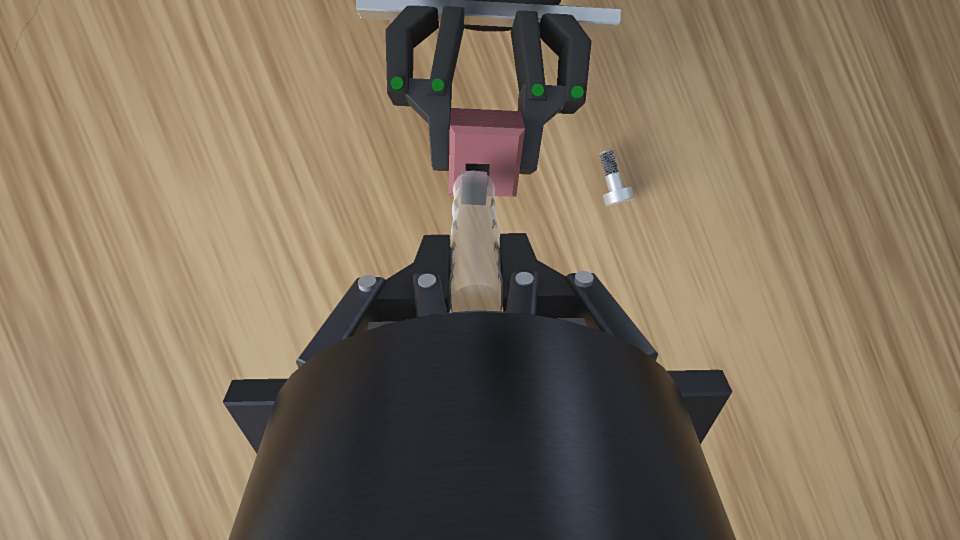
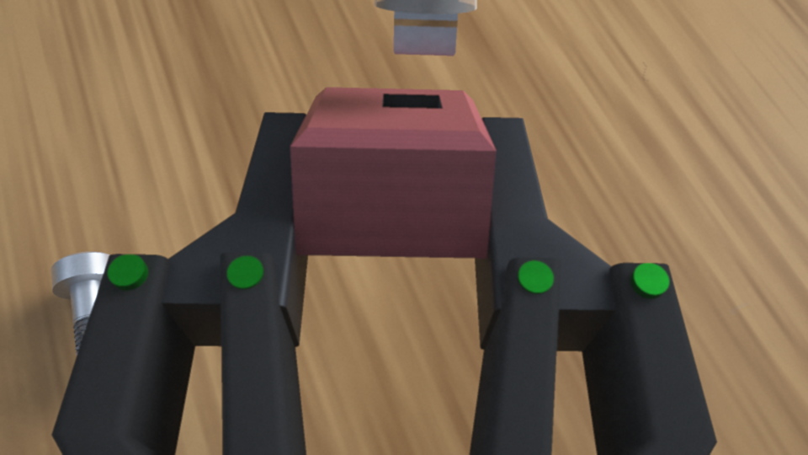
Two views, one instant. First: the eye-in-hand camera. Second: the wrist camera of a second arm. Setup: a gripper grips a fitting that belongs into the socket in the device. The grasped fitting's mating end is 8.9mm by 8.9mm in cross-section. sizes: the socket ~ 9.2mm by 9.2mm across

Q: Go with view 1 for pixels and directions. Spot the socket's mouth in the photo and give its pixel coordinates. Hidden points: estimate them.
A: x=477, y=174

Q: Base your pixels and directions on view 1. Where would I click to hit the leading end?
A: x=473, y=181

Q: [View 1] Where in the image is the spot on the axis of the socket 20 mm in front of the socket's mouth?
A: x=478, y=202

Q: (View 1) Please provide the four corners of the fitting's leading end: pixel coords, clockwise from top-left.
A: x=462, y=170, x=486, y=171, x=484, y=192, x=461, y=191

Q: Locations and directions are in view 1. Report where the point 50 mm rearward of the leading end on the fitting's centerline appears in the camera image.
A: x=475, y=263

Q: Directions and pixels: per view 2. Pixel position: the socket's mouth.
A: x=411, y=100

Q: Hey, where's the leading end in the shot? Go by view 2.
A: x=423, y=48

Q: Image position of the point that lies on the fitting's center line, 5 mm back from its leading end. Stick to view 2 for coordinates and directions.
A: x=425, y=14

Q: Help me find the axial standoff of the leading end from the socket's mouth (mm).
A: 8 mm

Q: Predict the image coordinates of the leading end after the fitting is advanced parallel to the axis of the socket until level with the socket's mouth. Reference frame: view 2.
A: x=421, y=103

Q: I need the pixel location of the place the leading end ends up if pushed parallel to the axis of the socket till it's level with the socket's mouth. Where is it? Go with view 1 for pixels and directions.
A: x=473, y=170

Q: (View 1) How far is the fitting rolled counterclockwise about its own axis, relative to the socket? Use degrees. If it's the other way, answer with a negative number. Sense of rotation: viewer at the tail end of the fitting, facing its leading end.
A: -1

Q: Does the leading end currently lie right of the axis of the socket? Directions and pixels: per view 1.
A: no

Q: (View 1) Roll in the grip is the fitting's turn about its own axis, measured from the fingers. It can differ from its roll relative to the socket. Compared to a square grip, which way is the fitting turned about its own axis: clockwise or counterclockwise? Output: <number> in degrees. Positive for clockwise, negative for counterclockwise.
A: 5

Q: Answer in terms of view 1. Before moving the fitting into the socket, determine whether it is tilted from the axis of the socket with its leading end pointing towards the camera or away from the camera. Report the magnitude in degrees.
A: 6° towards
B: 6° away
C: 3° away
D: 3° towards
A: C

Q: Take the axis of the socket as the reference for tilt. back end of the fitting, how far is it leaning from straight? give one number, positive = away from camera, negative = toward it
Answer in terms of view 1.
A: -3°

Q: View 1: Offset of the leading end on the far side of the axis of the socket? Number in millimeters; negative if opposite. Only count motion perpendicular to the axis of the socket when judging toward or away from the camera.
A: -2

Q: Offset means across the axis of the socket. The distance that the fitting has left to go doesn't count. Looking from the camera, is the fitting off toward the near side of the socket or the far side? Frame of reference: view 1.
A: Near side
